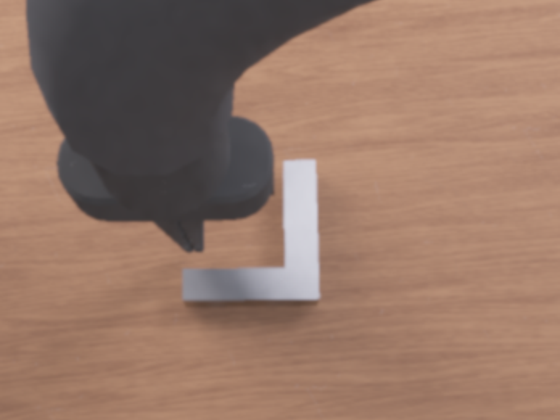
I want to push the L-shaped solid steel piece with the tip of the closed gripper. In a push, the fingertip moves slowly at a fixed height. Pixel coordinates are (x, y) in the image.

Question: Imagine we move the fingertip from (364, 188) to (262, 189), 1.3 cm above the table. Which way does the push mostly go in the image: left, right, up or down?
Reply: left

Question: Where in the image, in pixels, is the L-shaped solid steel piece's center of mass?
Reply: (273, 255)

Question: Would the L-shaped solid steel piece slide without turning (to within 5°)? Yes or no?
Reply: No
